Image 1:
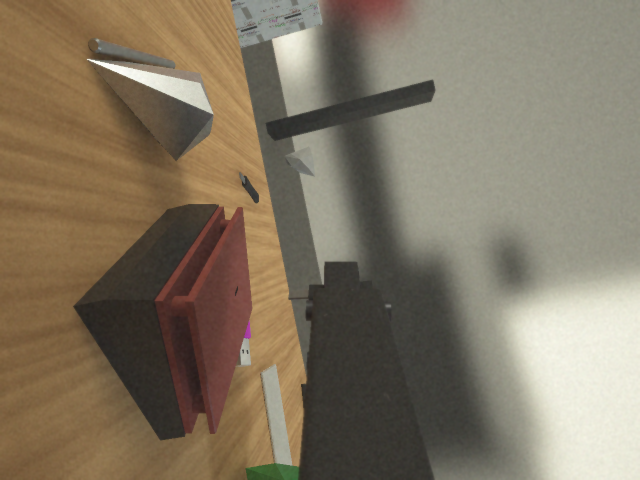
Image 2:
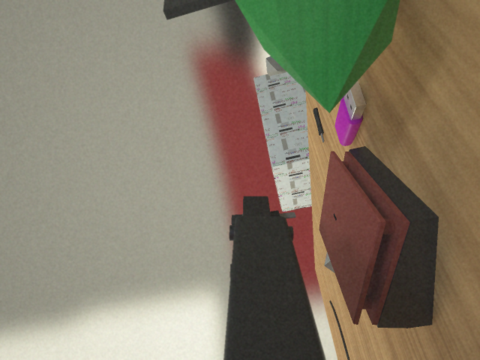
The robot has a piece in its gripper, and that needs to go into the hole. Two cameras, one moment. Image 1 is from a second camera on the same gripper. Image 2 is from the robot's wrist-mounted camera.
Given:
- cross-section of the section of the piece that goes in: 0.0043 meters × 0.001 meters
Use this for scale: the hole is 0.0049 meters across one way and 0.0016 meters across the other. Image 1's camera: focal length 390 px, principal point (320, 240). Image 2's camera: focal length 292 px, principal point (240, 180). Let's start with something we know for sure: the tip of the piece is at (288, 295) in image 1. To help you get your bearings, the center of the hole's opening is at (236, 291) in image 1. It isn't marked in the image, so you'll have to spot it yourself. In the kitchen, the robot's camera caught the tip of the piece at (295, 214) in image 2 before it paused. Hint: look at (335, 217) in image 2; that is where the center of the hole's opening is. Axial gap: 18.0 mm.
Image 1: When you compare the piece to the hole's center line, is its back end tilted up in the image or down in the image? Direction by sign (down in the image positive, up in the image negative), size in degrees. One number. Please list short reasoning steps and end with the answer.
Tip at (288, 295)
10 mm back along its center line: (318, 293)
If it were straight, that would be at (318, 295)
The difference has a component of 2.4 px up in the image
At about 2.97 px/mm, that's 2.4 / 2.97 = 0.8 mm
Its back end leans asin(0.8 / 10) = 5° that way, so its tip points down in the image
=> -5
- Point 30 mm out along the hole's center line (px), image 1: (324, 292)
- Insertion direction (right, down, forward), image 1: [-1.00, -0.01, 0.02]
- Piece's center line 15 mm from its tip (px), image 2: (261, 218)
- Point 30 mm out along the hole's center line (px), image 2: (268, 216)
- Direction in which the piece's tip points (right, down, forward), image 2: [0.99, -0.10, -0.05]
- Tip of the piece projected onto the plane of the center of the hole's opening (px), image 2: (335, 215)
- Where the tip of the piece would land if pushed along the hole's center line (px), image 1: (236, 294)
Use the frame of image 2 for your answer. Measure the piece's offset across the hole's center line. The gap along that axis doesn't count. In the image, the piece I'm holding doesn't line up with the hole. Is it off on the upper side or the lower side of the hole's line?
upper
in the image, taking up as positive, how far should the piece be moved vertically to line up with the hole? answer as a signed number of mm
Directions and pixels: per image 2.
-0.8 mm
